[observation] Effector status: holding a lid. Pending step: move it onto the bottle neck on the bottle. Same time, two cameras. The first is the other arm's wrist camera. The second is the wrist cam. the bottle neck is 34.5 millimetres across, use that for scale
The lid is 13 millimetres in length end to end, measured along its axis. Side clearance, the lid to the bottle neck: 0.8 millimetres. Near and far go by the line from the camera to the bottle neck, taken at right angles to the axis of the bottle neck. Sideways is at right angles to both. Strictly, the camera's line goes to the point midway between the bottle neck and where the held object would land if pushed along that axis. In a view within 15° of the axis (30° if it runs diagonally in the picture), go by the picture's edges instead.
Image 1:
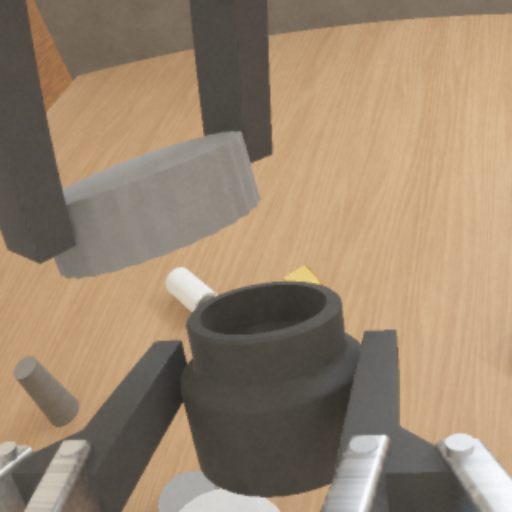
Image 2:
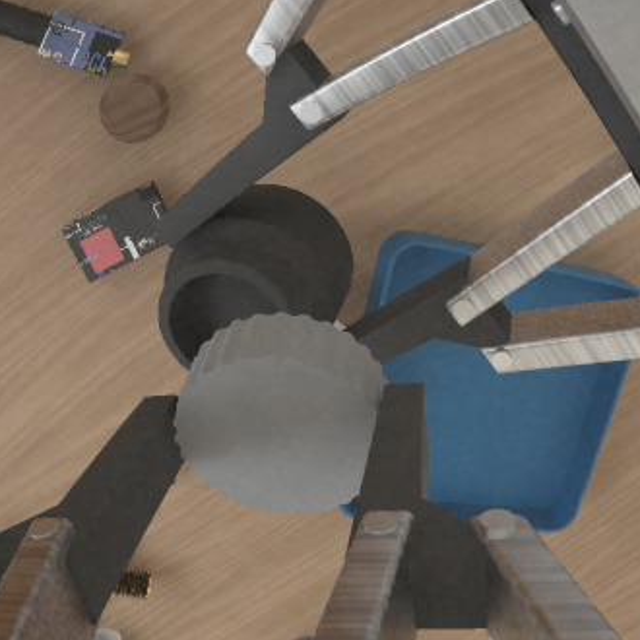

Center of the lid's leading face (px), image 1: (158, 231)
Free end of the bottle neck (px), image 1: (262, 307)
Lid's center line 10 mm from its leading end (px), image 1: (141, 181)
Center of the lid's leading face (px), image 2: (289, 396)
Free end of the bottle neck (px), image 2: (226, 329)
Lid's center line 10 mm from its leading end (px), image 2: (281, 431)
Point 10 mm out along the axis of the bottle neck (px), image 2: (210, 353)
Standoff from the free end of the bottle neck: 23.8 mm
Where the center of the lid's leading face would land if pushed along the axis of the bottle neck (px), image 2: (319, 334)
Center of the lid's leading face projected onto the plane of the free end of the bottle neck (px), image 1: (181, 345)
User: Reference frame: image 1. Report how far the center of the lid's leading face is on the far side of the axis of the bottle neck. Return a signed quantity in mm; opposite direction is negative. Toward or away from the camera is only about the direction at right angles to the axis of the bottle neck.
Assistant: -11.9
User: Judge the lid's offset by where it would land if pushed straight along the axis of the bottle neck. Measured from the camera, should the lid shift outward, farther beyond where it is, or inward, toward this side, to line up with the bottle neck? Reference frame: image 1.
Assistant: Outward
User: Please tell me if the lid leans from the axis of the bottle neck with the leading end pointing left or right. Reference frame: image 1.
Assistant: Right
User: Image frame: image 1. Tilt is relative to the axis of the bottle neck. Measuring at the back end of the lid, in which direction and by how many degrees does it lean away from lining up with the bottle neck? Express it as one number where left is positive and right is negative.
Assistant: +8°
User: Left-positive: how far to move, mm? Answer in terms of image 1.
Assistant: -18.1 mm
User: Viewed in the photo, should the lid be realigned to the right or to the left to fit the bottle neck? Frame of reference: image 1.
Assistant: Right
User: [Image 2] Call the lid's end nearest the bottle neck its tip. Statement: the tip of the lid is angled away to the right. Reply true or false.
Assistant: false
